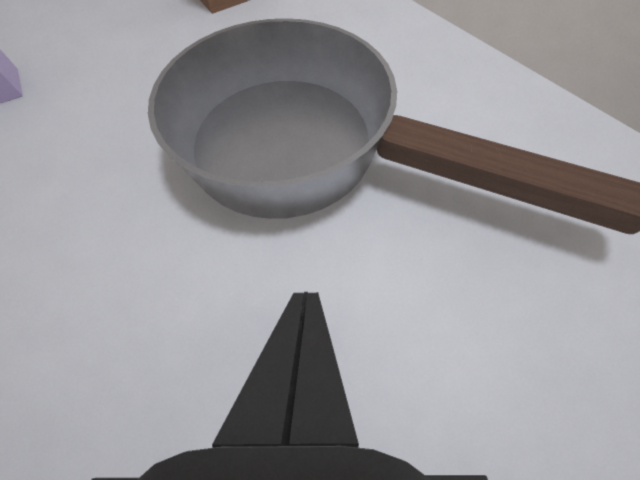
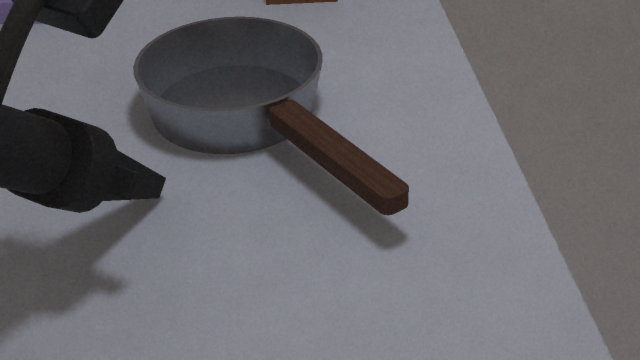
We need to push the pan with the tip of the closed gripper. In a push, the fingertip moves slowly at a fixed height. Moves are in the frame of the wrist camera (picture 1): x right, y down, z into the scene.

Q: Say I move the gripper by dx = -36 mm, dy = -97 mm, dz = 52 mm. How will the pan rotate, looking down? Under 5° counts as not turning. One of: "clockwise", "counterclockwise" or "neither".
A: clockwise
